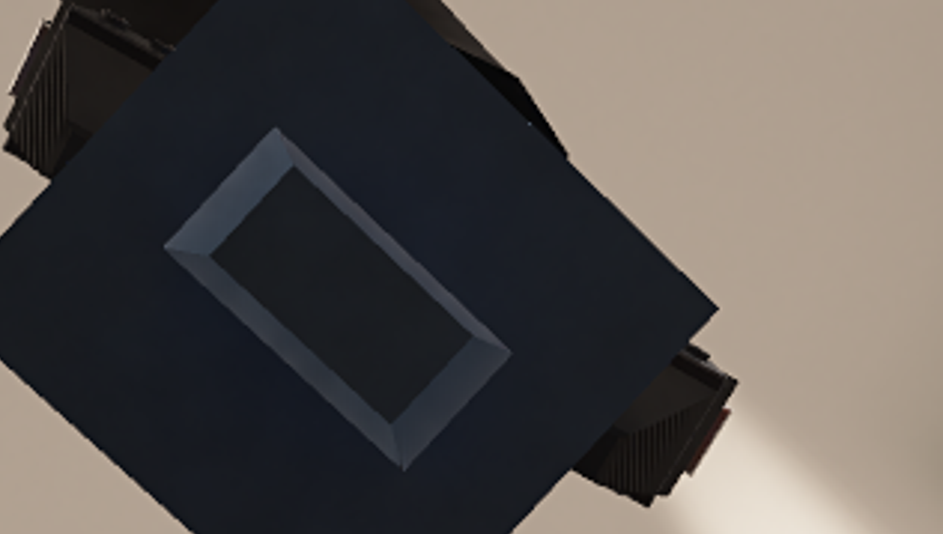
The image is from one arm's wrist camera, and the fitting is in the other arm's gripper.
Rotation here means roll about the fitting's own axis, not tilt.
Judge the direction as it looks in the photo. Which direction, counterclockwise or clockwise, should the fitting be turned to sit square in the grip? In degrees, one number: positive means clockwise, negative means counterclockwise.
-14.1

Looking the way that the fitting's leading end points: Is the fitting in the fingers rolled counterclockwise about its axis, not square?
Yes

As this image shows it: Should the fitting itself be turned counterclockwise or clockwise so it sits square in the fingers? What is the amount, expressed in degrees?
Counterclockwise, 14.1 degrees
